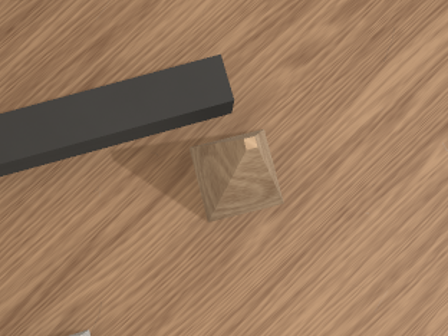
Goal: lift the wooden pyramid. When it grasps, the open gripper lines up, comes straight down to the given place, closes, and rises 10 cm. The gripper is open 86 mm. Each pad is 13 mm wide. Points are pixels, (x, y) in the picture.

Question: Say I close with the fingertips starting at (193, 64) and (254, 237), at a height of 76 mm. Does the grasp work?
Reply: Yes
